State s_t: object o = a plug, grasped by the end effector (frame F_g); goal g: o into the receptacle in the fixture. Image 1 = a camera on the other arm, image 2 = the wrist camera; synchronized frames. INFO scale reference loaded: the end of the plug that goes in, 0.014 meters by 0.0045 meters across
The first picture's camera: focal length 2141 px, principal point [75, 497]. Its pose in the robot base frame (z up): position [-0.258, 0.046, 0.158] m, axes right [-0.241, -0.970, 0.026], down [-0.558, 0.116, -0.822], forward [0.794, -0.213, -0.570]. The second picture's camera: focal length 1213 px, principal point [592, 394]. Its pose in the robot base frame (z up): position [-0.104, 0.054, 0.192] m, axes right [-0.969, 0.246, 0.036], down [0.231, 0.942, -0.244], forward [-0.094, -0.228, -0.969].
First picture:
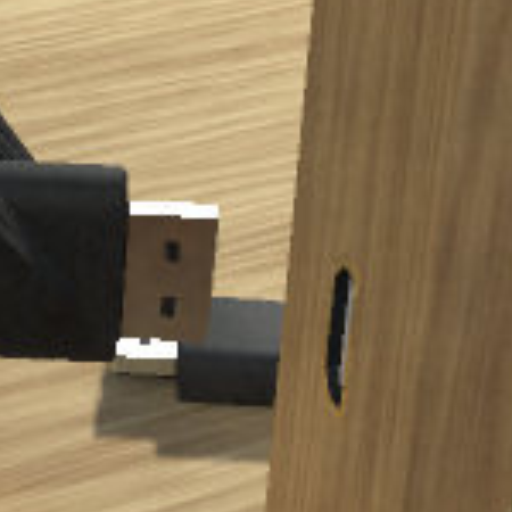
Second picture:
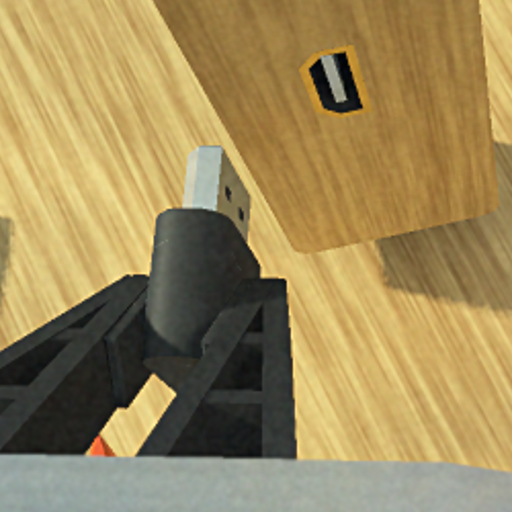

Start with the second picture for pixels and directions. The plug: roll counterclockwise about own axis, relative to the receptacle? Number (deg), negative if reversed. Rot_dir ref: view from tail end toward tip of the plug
0

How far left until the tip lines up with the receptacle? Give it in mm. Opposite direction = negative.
-15.6

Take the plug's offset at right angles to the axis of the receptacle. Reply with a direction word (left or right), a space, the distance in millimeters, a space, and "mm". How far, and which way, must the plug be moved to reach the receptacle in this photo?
right 15.6 mm

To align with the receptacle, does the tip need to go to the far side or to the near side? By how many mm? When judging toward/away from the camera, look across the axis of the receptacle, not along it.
Near side, 2.7 mm

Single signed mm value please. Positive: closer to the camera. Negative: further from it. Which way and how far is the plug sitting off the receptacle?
-2.7

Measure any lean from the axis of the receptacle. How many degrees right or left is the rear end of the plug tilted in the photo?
15° left.

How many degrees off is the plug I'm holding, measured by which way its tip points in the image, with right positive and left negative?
15°
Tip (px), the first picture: [212, 270]
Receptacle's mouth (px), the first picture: [338, 334]
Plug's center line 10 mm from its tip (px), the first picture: [112, 265]
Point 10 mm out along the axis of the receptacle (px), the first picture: [237, 345]
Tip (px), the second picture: [218, 171]
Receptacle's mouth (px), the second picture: [335, 85]
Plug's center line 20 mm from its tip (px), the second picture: [203, 328]
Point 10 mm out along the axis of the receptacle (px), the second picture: [351, 158]
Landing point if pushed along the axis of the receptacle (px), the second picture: [208, 115]
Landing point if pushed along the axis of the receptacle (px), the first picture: [284, 263]

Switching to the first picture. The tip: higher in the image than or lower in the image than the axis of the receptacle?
Higher

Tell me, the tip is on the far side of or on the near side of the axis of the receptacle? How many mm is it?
Far side, 14.1 mm

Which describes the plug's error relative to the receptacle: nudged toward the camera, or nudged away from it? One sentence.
It's nudged away from the camera.
